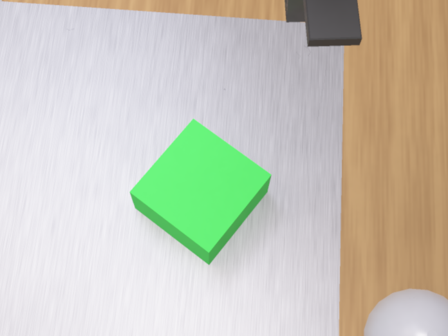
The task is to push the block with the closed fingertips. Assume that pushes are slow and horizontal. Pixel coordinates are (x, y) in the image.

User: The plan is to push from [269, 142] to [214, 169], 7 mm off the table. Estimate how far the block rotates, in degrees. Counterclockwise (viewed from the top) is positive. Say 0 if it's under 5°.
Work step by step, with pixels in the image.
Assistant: In the image, it goes mostly left.
The center of mass is at [201, 191]. Projected to the push's height, it's at [201, 197].
The push's line passes above the center of mass.
Pushing left, above the center of mass, turns it counterclockwise.
Answer: 8
